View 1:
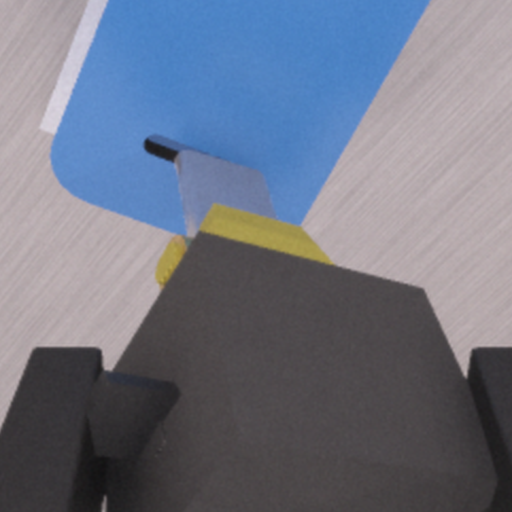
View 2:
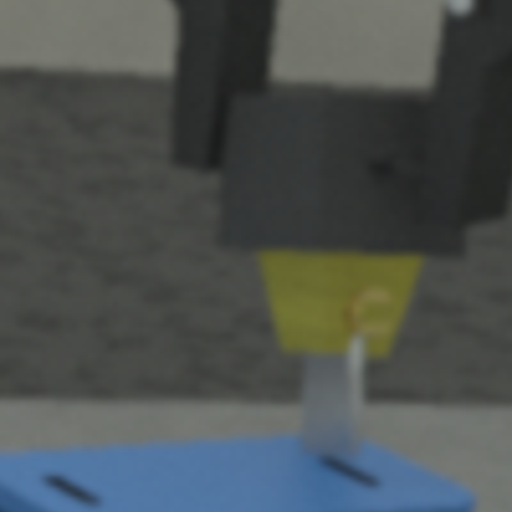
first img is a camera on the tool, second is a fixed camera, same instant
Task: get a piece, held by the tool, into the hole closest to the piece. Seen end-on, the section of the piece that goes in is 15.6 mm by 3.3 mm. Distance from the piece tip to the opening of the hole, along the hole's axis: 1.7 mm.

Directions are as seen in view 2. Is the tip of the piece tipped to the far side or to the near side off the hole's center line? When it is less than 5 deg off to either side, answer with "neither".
near side
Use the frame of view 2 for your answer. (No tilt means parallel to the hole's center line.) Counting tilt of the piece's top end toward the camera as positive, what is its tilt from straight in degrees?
-11.7°
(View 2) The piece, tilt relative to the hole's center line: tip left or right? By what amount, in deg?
right, 4.1 deg
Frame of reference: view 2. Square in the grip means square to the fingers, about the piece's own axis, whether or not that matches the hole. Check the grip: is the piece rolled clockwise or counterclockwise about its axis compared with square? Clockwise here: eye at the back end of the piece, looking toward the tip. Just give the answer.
clockwise
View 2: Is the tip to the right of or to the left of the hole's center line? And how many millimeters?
left, 3.6 mm
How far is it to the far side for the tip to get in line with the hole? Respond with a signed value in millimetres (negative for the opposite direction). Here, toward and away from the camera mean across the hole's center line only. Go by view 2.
-2.8
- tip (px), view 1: x=220, y=167
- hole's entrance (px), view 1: x=191, y=158
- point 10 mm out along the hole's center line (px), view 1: x=188, y=193
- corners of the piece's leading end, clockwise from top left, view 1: x=182, y=147, x=264, y=172, x=255, y=186, x=173, y=162
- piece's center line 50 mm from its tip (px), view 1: x=289, y=457
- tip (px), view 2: x=329, y=454
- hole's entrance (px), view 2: x=349, y=471
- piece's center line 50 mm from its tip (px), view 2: x=344, y=156
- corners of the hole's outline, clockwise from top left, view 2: x=312, y=458, x=331, y=457, x=386, y=484, x=366, y=485
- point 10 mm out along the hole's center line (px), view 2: x=356, y=414
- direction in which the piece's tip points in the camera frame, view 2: [-0.04, 1.00, 0.07]
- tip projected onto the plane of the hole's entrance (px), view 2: x=328, y=464
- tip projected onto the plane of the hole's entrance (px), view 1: x=220, y=162
